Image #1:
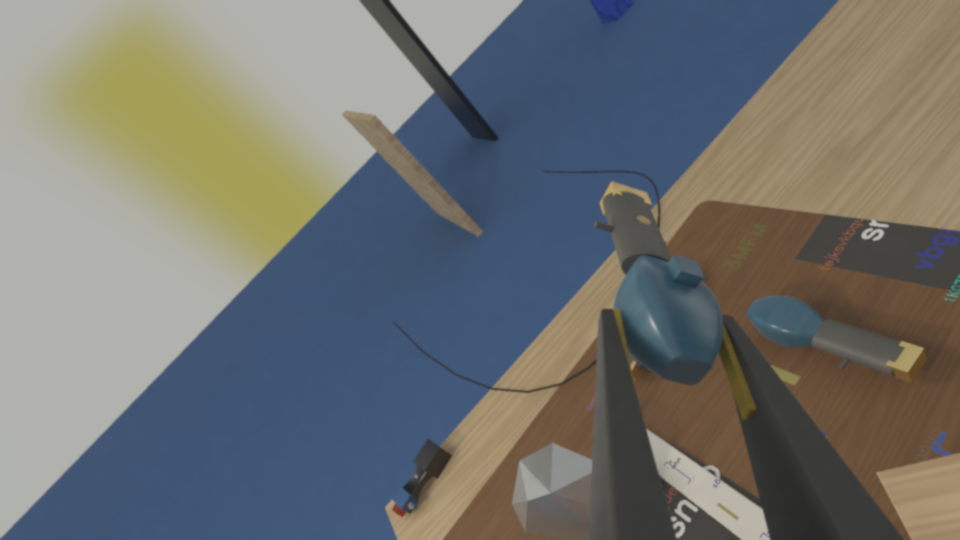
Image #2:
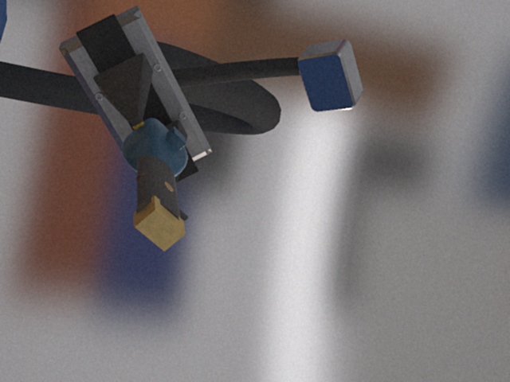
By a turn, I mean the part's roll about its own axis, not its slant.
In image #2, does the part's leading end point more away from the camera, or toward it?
toward
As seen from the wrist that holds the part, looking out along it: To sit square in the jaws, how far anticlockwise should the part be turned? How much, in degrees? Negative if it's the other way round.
16
